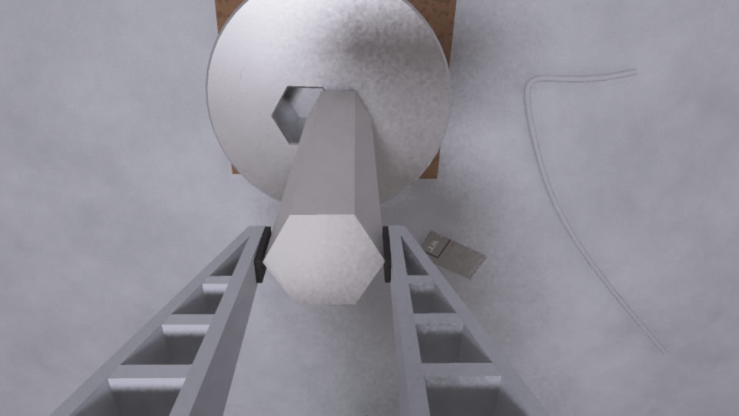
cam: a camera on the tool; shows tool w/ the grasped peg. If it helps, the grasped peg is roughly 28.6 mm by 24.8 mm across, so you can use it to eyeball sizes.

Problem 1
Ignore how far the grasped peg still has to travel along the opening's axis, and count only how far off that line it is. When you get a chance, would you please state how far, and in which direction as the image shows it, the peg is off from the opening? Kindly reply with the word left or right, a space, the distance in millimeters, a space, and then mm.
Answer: right 14 mm
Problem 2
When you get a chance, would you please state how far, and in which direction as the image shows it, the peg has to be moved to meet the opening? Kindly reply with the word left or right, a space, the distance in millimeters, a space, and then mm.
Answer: left 14 mm
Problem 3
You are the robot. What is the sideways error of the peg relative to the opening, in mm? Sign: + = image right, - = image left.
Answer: +14 mm
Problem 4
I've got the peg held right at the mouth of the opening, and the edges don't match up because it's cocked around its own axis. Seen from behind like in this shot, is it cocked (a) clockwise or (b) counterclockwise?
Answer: b
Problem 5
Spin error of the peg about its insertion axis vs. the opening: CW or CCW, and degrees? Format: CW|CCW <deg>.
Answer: CCW 2
